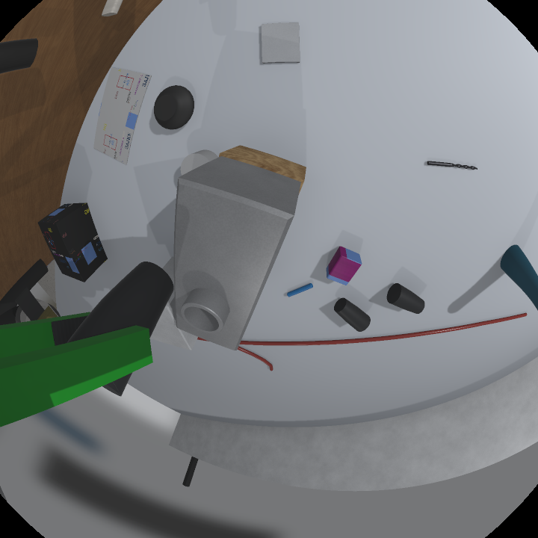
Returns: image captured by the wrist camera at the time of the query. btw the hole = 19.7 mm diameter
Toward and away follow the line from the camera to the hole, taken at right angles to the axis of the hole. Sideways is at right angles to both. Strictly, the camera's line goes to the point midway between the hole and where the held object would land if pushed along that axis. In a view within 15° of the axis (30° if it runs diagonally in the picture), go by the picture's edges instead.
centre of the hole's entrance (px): (201, 319)
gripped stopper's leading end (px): (154, 279)
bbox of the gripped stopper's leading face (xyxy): [137, 261, 173, 296]
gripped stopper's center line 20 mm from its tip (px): (123, 322)
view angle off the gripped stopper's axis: 56.2°
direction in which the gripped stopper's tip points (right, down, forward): [0.18, -0.61, 0.77]
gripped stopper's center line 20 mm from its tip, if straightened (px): (123, 322)
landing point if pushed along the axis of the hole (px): (175, 254)
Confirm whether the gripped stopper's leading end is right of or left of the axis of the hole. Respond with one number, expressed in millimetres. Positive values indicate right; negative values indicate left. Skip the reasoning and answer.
-26
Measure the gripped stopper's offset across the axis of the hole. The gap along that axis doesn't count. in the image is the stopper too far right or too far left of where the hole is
too far left
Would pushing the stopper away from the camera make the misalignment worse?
No
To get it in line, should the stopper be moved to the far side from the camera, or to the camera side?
To the far side from the camera, 31 mm.
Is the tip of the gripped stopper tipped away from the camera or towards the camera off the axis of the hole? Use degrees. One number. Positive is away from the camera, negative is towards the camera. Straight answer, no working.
1.2
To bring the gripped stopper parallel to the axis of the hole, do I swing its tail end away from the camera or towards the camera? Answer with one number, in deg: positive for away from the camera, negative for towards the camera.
1.2
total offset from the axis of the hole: 41 mm
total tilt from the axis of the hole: 1.3°
